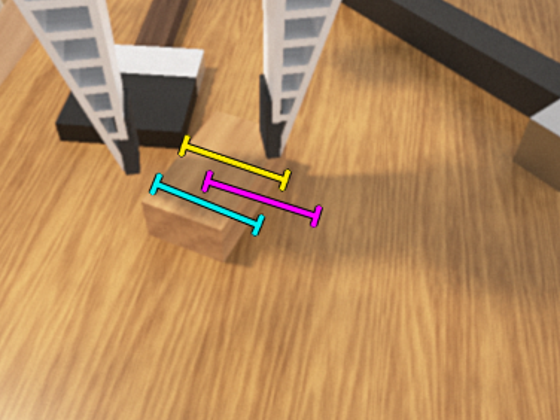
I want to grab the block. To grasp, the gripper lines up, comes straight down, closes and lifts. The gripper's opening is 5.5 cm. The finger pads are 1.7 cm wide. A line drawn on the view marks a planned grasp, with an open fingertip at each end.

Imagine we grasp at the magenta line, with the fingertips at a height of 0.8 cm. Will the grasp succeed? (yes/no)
no
